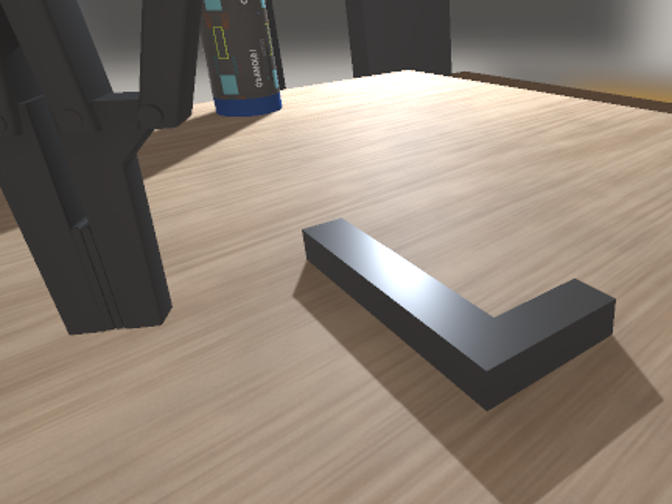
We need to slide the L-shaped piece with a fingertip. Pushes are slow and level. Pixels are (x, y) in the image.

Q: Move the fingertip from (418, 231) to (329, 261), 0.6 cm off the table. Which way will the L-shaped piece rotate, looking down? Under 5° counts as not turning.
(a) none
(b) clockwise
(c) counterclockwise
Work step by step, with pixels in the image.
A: In the image, it goes mostly left.
The center of mass is at (433, 300).
The push's line passes above the center of mass.
Pushing left, above the center of mass, turns it counterclockwise.
Answer: c
